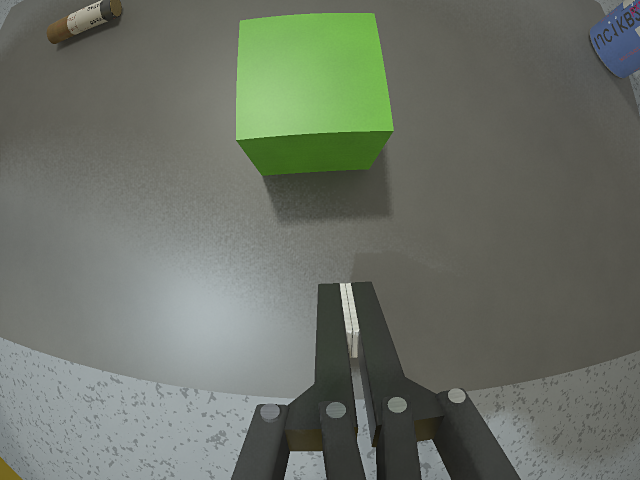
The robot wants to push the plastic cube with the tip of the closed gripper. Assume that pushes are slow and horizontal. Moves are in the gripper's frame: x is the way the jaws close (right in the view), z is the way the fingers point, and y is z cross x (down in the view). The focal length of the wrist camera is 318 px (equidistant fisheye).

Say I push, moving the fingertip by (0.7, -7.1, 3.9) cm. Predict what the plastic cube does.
It slides, and turns counterclockwise by about 20° (seen from above).
